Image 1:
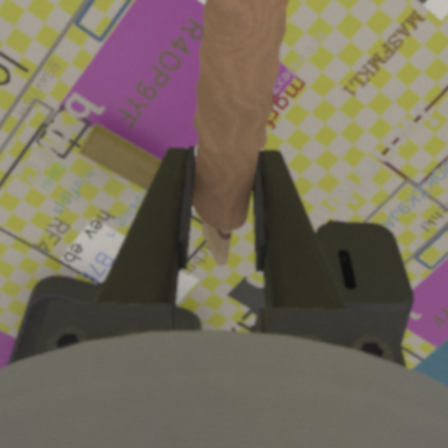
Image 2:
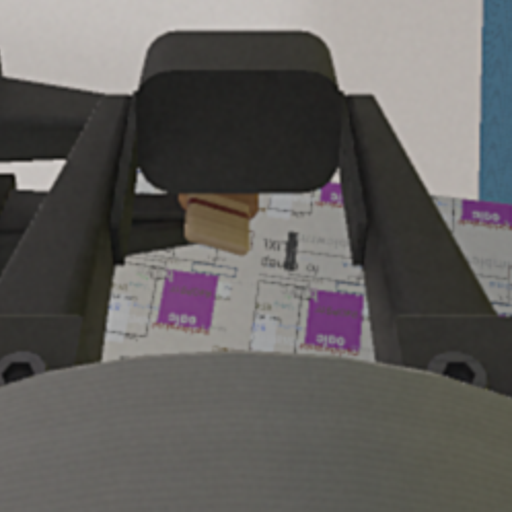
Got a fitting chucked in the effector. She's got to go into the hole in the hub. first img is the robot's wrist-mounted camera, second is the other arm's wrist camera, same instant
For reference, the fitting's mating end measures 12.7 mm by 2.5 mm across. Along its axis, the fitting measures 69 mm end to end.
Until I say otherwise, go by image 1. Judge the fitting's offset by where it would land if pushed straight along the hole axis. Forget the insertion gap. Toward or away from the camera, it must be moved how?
Away from the camera
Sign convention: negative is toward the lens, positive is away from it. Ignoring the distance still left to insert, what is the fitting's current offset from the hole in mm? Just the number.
-5.0
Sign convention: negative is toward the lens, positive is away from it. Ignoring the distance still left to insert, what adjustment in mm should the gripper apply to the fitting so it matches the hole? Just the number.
5.0
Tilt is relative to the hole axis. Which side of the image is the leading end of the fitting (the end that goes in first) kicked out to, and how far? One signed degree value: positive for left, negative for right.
5°
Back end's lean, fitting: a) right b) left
a
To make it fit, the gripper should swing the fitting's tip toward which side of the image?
Right
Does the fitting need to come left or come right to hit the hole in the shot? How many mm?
Right, 31.4 mm
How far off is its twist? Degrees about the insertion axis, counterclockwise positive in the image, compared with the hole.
+21
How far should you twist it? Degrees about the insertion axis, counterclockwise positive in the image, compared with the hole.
-21
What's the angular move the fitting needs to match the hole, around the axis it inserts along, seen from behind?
21 degrees clockwise
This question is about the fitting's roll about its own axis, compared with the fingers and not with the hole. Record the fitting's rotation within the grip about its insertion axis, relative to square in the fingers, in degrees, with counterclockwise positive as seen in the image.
+21°
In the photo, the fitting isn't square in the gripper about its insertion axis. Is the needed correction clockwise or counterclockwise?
Clockwise
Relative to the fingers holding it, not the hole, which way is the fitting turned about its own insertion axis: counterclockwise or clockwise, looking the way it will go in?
Counterclockwise
